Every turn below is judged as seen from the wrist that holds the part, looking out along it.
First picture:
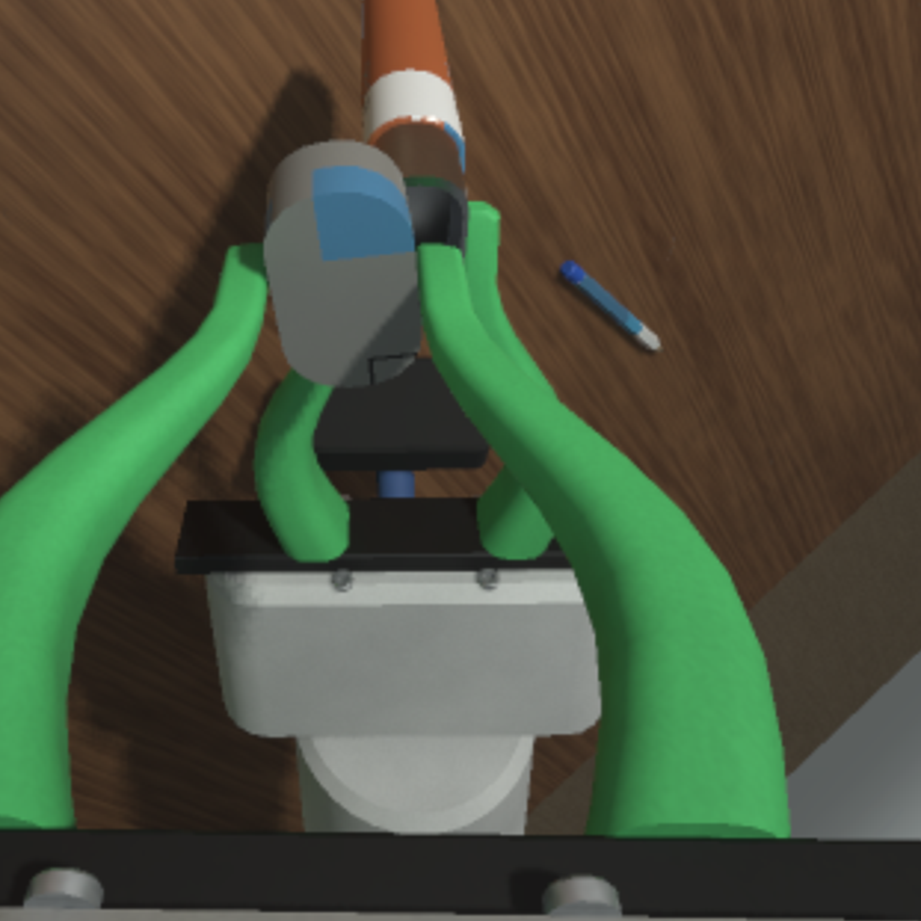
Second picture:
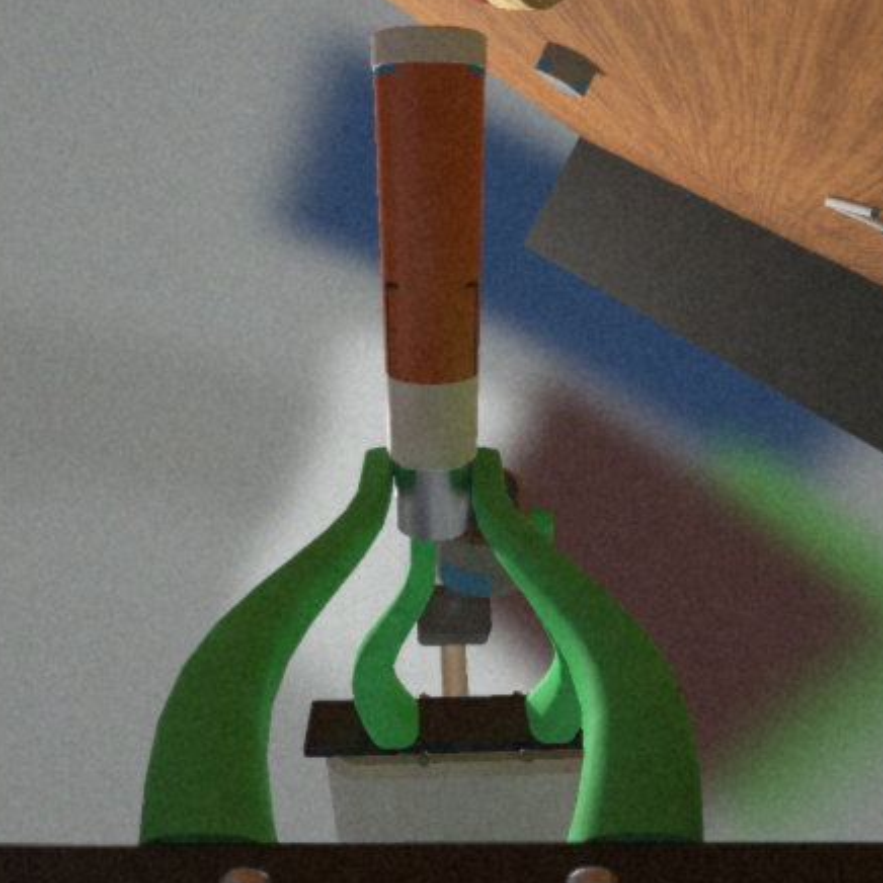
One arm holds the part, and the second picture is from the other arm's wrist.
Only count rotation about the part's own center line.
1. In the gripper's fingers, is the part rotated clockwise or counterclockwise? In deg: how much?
5.9 degrees counterclockwise

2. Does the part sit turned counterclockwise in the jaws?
Yes
